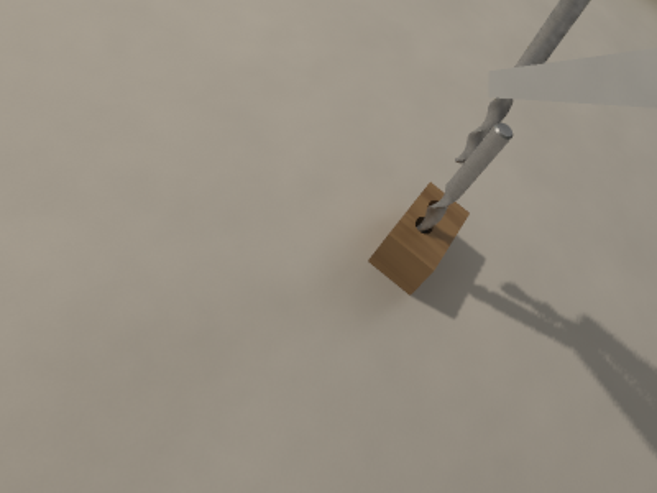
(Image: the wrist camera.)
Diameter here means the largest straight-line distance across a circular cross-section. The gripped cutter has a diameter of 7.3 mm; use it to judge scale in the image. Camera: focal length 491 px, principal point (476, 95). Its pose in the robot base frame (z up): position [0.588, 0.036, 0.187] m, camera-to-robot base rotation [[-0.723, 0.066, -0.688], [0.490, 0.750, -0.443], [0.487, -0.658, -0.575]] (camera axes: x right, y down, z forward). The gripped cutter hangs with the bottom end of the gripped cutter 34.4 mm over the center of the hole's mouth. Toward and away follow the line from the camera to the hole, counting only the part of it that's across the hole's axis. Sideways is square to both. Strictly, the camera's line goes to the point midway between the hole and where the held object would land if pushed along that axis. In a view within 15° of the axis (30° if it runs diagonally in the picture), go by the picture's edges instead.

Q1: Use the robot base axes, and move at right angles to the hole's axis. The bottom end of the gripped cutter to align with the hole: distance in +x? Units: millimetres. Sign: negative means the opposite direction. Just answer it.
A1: -5.0
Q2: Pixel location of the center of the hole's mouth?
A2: (436, 208)
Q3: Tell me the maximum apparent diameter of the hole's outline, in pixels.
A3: 19 px
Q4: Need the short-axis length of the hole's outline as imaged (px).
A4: 14 px
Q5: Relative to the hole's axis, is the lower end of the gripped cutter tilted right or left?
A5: right
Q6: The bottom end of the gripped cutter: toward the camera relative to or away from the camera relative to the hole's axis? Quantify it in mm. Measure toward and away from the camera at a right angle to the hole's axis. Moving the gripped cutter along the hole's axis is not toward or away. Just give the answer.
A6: toward, 3.3 mm
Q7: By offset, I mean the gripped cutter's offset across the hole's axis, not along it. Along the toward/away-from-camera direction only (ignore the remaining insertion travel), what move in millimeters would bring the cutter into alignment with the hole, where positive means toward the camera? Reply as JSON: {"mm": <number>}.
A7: {"mm": -3.3}
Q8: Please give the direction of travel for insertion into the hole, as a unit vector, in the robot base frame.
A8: [0.00, 0.00, -1.00]
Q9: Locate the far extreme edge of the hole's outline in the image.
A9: (441, 202)
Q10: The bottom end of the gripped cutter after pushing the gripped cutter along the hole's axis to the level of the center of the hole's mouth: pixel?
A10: (425, 206)
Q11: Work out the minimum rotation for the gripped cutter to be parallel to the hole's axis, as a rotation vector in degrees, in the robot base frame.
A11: [0, -5, 0]
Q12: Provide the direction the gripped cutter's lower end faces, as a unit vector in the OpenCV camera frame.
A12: [-0.42, 0.65, 0.63]
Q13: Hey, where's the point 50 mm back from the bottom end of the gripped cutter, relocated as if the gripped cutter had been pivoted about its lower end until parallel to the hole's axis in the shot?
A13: (533, 71)
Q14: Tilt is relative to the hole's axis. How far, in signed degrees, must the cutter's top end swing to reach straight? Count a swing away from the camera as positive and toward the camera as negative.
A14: +4°
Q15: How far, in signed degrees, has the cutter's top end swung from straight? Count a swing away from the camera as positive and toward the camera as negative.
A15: -4°
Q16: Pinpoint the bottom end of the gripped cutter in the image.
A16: (462, 159)
